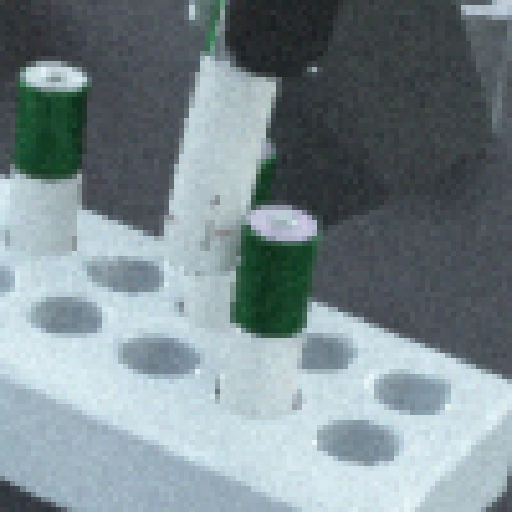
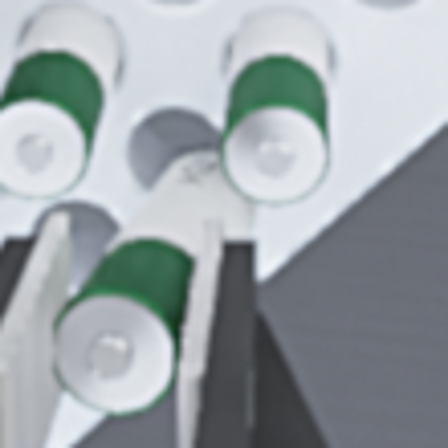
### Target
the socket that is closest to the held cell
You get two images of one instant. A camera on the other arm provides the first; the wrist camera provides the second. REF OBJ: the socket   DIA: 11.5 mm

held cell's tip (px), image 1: (195, 262)
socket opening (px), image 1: (159, 351)
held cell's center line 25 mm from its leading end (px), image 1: (235, 89)
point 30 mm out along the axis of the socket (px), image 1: (182, 162)
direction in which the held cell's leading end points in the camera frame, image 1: [-0.19, 0.90, 0.40]
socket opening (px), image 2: (175, 156)
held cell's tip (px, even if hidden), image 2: (209, 201)
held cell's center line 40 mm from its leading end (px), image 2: (123, 336)
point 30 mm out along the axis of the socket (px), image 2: (154, 276)
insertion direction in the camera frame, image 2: [0.02, -0.45, 0.89]
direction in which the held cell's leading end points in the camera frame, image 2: [0.13, -0.32, 0.94]
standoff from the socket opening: 17 mm
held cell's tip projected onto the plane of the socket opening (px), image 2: (217, 139)
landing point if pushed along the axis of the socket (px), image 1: (182, 369)

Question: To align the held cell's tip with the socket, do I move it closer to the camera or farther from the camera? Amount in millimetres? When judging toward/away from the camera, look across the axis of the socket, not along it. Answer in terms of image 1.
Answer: farther, 4 mm

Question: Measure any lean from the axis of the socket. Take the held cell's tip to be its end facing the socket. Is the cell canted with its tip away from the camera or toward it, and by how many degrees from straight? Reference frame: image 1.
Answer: Tip toward the camera, 9°

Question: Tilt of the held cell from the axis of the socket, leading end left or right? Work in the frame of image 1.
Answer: left

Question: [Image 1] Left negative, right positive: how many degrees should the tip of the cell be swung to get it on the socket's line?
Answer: 6°
